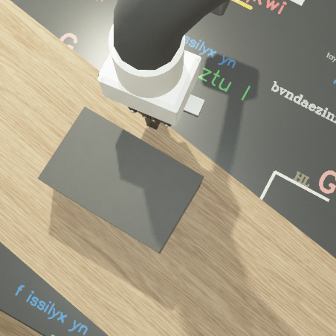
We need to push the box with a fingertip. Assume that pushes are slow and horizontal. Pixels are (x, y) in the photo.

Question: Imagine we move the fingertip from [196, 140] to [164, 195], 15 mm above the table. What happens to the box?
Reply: It slides, and turns clockwise by about 20° (seen from above).

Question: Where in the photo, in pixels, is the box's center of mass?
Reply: [123, 183]

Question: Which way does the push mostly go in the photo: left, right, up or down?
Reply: down
